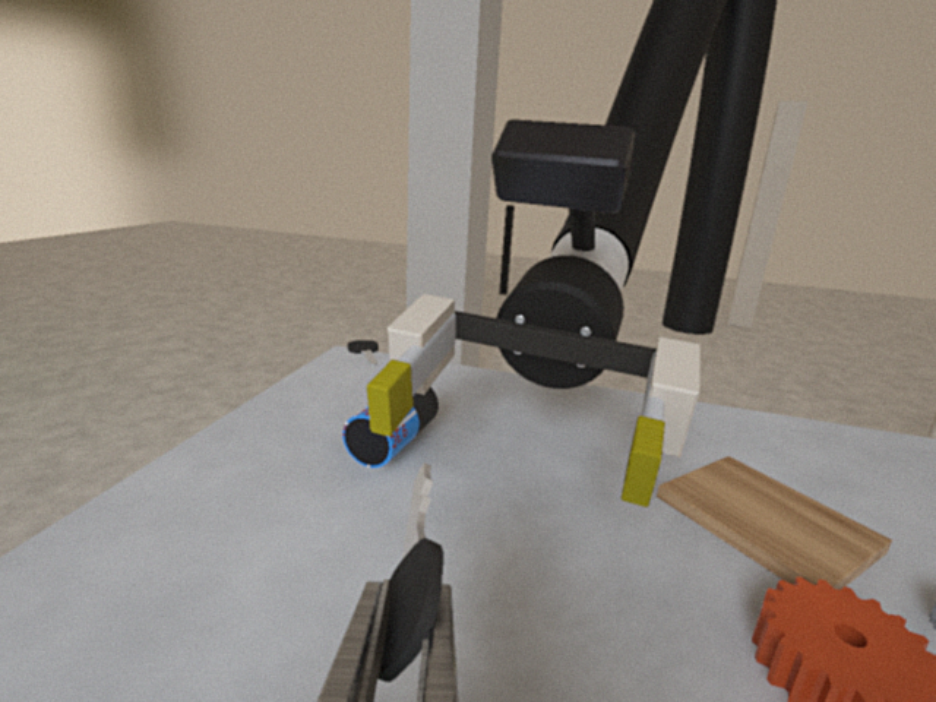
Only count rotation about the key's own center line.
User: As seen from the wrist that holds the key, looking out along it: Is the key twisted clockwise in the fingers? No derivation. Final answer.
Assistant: yes
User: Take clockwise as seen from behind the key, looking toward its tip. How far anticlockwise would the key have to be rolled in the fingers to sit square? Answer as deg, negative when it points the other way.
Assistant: 29.8
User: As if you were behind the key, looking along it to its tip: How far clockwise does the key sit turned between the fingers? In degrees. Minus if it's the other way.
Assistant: 29.8
